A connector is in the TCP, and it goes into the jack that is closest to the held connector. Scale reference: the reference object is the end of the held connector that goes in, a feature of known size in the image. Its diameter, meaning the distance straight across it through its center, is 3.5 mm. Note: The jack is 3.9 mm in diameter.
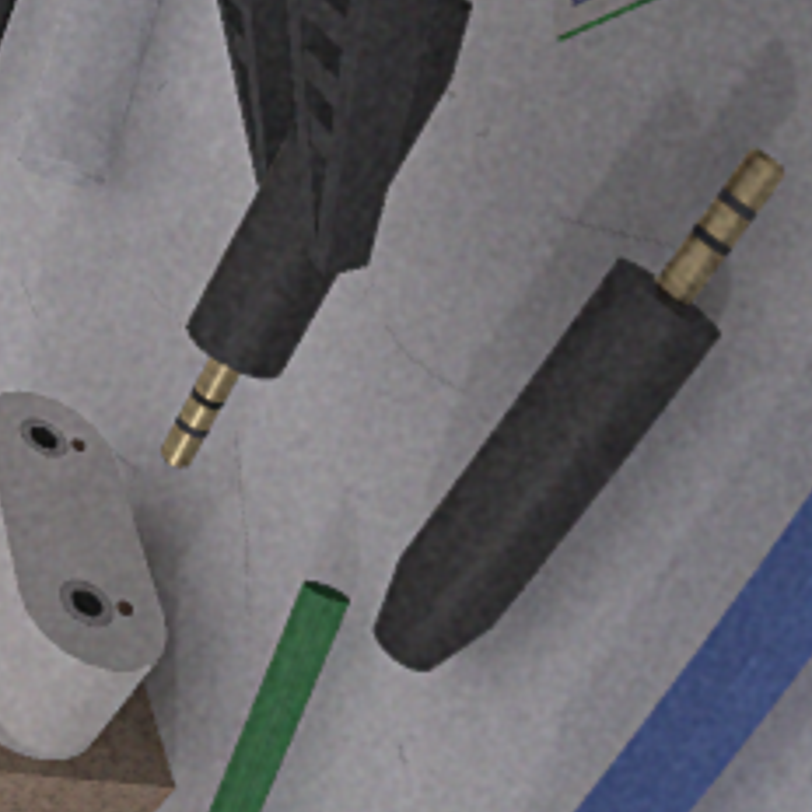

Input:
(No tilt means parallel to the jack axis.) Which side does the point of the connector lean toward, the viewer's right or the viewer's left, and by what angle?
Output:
The viewer's right, 6°
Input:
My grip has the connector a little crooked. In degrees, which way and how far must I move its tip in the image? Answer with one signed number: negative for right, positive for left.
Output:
6°
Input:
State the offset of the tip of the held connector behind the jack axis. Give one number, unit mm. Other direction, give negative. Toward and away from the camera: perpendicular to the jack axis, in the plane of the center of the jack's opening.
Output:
1
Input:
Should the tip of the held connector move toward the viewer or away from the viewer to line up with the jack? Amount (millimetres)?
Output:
1 mm toward
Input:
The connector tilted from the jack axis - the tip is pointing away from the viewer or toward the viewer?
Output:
Toward
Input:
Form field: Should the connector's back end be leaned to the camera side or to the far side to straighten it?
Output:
The back end should be leaned 4° to the camera side.
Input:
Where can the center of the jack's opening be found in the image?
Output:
(86, 603)
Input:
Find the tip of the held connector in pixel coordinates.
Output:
(173, 460)
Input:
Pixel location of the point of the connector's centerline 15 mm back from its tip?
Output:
(239, 339)
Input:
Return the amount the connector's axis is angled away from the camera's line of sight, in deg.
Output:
62
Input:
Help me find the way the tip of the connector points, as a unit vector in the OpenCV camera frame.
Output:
[-0.48, 0.78, 0.41]
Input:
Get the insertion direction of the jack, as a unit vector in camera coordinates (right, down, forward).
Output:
[-0.56, 0.69, 0.46]
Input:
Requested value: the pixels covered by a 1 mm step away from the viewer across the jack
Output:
5.8
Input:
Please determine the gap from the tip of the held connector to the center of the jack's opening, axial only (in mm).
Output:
20
